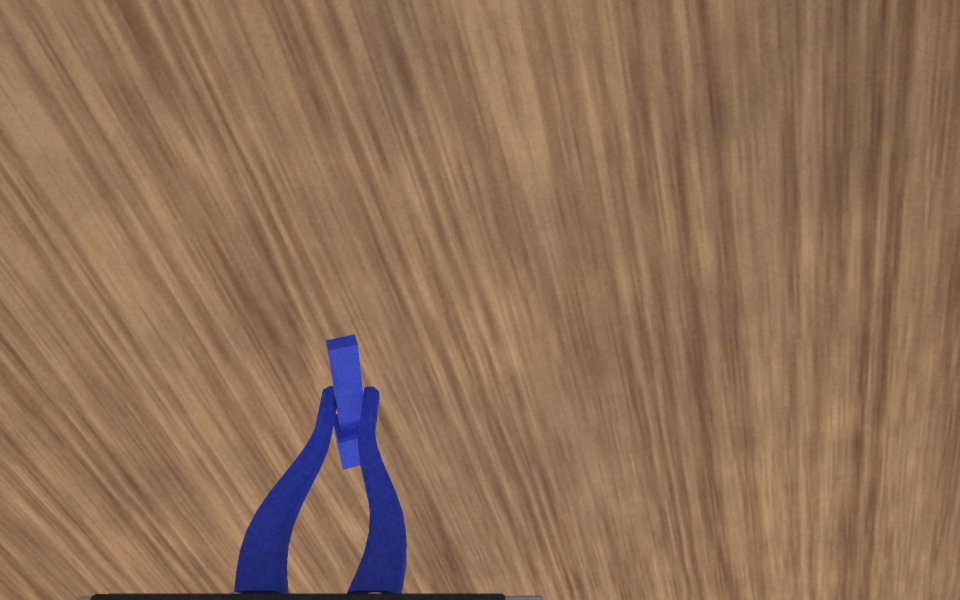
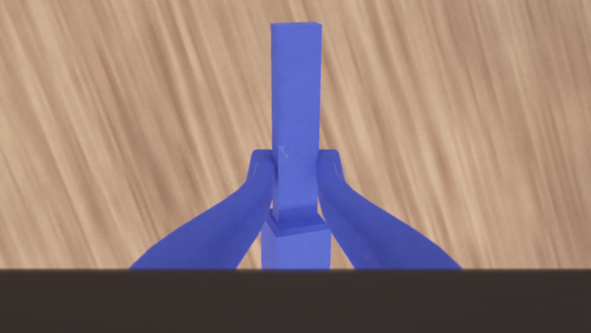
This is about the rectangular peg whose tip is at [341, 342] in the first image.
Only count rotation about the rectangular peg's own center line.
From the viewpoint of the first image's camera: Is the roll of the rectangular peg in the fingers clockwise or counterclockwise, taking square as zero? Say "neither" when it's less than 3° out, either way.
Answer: counterclockwise
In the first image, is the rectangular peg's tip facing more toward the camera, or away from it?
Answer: toward
